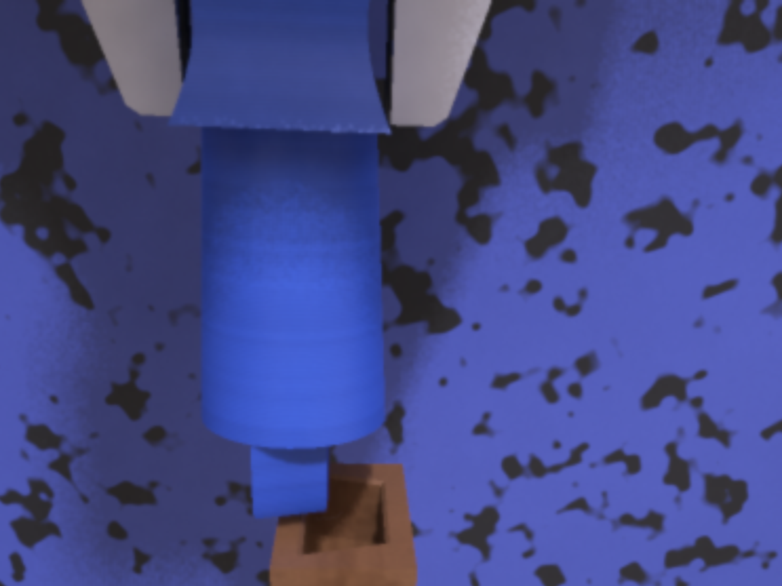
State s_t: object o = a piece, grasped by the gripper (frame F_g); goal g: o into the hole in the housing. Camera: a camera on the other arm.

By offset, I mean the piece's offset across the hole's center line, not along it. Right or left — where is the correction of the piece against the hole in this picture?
Right

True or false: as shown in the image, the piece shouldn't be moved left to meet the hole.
True

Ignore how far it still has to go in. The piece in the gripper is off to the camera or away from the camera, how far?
Away from the camera, 3.4 mm.

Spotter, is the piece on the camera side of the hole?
No

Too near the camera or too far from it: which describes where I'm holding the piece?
Too far from it.
